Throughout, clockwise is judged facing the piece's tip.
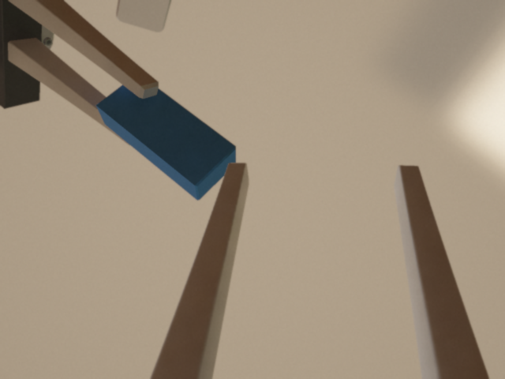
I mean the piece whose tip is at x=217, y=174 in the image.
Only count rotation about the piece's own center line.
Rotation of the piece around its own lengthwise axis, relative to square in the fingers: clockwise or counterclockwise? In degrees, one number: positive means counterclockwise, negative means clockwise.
28.2
